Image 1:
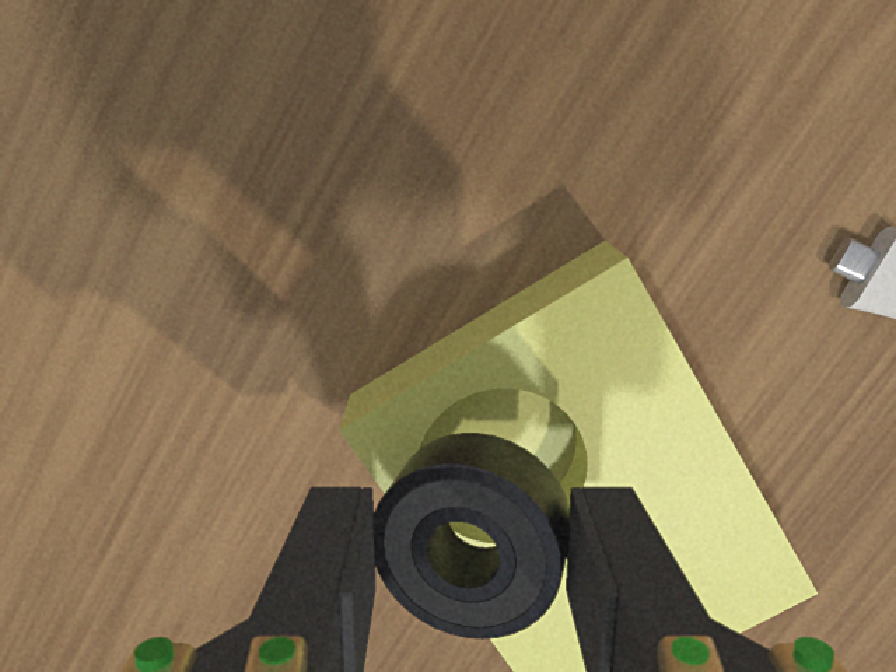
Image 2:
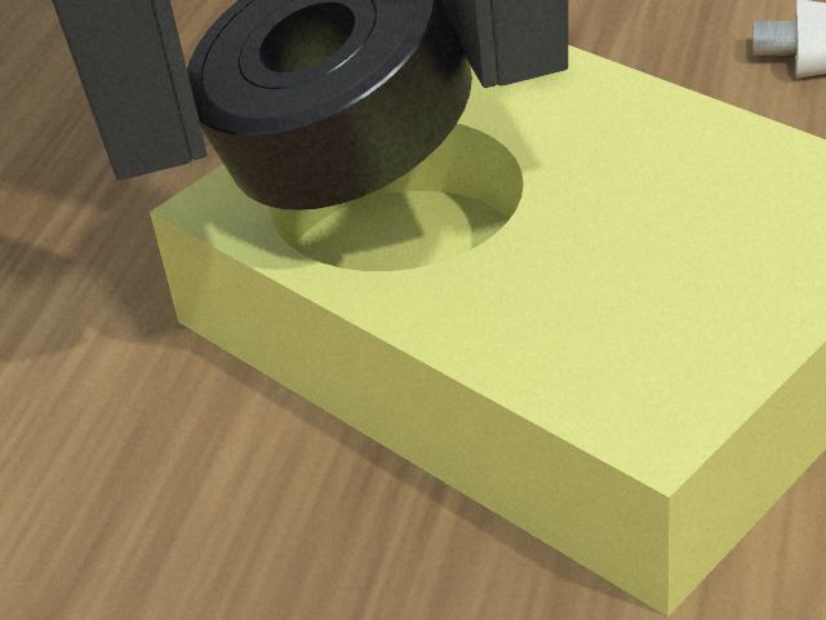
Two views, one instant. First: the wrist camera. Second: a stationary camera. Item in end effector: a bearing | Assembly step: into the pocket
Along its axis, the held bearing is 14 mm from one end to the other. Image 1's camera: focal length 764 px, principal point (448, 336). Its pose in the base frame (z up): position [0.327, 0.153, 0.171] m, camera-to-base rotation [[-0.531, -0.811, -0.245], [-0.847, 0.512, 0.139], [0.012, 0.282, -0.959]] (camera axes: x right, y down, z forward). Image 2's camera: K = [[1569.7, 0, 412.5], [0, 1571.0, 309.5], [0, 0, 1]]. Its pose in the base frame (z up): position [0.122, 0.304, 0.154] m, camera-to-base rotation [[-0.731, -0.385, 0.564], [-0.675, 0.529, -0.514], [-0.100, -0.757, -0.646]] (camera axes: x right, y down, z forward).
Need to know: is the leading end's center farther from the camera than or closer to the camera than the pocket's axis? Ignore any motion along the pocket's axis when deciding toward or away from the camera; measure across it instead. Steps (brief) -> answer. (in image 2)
Image 2: leading end at (347, 113), pocket at (395, 190)
Image 1: leading end at (480, 516), pocket at (502, 468)
Let g be the gap along the axis, d the offset away from image 2's camera, and s the offset to the right in image 2
s ≈ -5.1 mm
In image 2 it looks 11.1 mm out along the axis: 0.81 g + 0.59 d + 0.01 s = 11.1
In image 1 it looks 8.4 mm out along the axis: 0.45 g - 0.84 d + 0.3 s = 8.4
Solving: g = 16.1 mm, d = -3.2 mm
Answer: closer
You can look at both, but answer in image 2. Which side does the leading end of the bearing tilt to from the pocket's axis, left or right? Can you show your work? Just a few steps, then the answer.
Leading end at (347, 113)
10 mm back along its center line: (318, 58)
If it were straight, that would be at (338, 49)
The difference has a component of 20.9 px left
At about 7.63 px/mm, that's 20.9 / 7.63 = 2.7 mm
Its back end leans asin(2.7 / 10) = 16° that way, so its leading end points right
Answer: right
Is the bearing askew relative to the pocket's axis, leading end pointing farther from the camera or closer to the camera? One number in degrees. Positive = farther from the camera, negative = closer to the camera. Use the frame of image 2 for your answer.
4
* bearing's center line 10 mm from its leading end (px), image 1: (467, 544)
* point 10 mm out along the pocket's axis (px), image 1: (506, 490)
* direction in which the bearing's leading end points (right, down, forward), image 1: [0.27, -0.29, 0.92]
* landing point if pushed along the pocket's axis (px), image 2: (362, 208)
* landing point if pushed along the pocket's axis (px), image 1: (476, 478)
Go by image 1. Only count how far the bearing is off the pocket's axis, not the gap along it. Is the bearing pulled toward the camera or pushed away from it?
pushed
